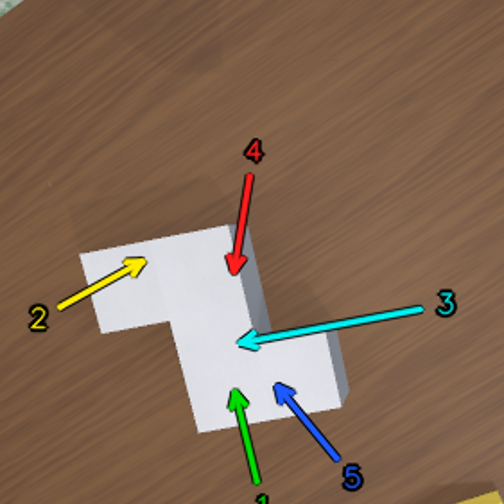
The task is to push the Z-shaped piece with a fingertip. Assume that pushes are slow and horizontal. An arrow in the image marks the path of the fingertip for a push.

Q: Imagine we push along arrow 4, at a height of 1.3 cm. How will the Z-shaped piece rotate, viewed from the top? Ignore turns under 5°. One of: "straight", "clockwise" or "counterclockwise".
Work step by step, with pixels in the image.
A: The push goes from (249, 175) to (233, 271).
In the image, it goes mostly down.
The center of mass is at (223, 327).
The push's line passes through the center of mass.
Pushing down, through the center of mass, slides it with almost no turn.
Answer: straight
